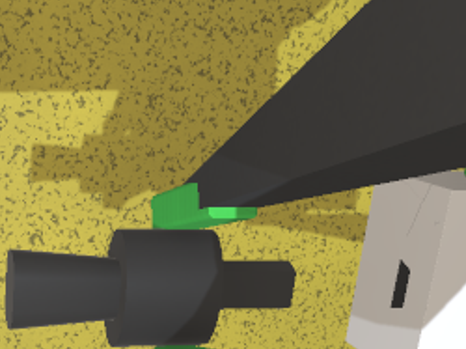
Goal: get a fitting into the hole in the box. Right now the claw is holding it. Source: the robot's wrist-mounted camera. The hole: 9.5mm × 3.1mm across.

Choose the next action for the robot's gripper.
It's lined up and straight, so slide it straight in.
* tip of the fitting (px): (290, 287)
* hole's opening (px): (400, 286)
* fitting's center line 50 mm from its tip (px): (14, 289)
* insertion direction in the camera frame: [0.97, -0.01, 0.23]
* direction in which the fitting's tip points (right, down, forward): [0.97, -0.01, 0.23]
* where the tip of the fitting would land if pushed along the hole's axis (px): (401, 286)
